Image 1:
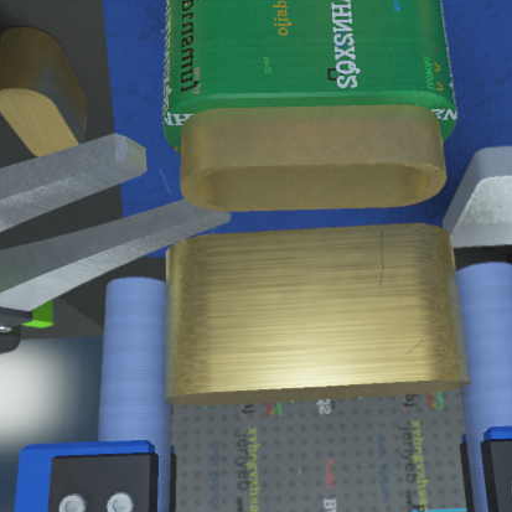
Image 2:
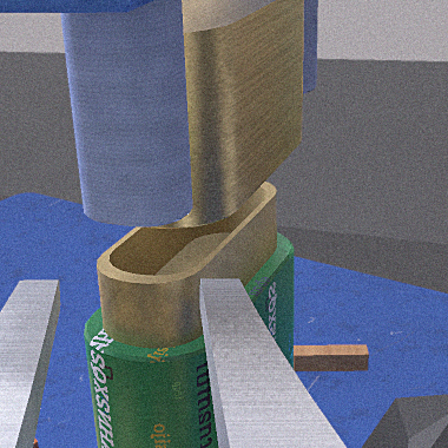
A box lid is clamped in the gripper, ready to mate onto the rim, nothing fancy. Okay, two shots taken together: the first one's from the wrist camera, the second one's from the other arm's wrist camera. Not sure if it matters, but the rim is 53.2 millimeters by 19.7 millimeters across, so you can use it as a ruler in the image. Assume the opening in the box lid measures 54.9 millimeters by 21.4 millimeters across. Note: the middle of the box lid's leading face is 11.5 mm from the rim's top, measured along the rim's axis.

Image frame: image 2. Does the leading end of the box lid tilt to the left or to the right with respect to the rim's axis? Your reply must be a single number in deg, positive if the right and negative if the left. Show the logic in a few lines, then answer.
Leading end at (209, 170)
20 mm back along its center line: (205, 58)
If it were straight, that would be at (205, 58)
The difference has a component of 0.5 px to the right
At about 5.87 px/mm, that's 0.5 / 5.87 = 0.1 mm
Its back end leans asin(0.1 / 20) = 0° that way
Answer: 0
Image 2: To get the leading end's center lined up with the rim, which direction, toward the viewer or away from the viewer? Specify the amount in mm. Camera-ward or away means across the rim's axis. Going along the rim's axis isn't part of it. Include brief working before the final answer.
Image 2: leading end at (209, 170), rim at (193, 223)
Image 1: leading end at (308, 250), rim at (313, 188)
Let g be the gap along the axis, d the offset away from image 2's camera, and s the offset to the right in image 2
s ≈ 3.5 mm
In image 2 it looks 9.4 mm out along the axis: 0.92 g + 0.38 d = 9.4
In image 1 it looks -1.7 mm across the axis (right is positive): 0.94 d + 0.35 s = -1.7
Solving: g = 11.5 mm, d = -3.1 mm
Answer: away, 3.1 mm
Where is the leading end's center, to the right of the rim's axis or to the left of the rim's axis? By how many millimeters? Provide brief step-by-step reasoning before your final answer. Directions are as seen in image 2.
Leading end at (209, 170), rim at (193, 223)
Gap along the axis ≈ 11.5 mm
Pushed straight on, it lands at (212, 228)
Its miss has a component of 18.5 px to the right
Scale that way ≈ 5.29 px/mm
Offset = 18.5 / 5.29 = 3.5 mm
Answer: right, 3.5 mm
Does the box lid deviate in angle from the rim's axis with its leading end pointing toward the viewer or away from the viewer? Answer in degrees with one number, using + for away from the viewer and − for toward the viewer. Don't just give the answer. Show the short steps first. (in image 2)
If it were straight, the box lid would be seen about 71° from end-on
It's seen about 72° from end-on
Its back end leans 72 - 71 = 1° away from the viewer, so its leading end points toward the viewer
Answer: -1
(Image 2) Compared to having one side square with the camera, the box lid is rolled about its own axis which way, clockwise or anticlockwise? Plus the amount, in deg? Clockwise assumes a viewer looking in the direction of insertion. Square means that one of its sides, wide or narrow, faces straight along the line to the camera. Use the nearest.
clockwise, 21°
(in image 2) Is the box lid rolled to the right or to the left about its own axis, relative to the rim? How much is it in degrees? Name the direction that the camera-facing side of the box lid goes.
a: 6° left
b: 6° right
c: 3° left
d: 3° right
d
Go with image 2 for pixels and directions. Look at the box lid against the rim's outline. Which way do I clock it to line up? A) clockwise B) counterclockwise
A
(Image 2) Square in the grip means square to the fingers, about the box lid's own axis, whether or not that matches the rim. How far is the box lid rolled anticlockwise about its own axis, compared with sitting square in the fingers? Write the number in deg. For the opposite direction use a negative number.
0
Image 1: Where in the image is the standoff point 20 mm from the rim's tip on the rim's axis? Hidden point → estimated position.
(318, 283)
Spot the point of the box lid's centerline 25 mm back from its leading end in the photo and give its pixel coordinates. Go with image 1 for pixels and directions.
(315, 372)
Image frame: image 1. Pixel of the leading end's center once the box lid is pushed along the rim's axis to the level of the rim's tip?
(305, 198)
